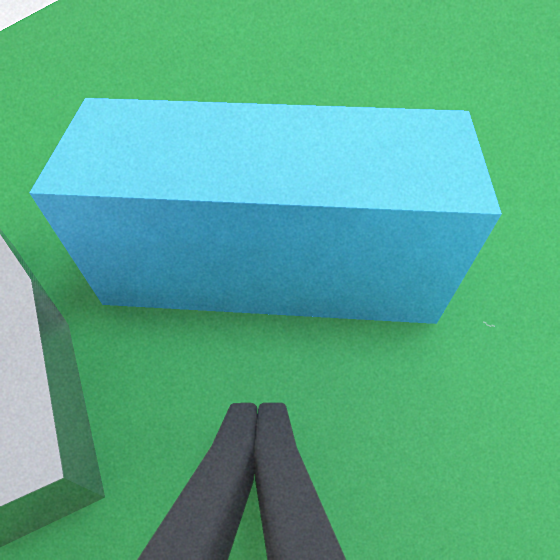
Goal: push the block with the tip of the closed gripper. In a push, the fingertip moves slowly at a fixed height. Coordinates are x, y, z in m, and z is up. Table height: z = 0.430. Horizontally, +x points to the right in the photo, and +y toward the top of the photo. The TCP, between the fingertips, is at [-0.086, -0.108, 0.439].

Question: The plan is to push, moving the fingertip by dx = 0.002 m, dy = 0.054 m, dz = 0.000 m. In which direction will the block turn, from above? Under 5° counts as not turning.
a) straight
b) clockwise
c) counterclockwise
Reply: a

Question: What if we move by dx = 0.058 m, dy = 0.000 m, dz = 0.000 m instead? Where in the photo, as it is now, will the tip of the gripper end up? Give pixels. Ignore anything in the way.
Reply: [487, 422]

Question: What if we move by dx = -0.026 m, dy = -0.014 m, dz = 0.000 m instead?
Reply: [145, 485]

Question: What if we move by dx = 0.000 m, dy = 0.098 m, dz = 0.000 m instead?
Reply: [266, 167]

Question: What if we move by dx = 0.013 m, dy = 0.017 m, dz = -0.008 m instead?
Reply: [306, 371]

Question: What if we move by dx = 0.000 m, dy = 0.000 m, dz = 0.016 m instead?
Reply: [254, 401]
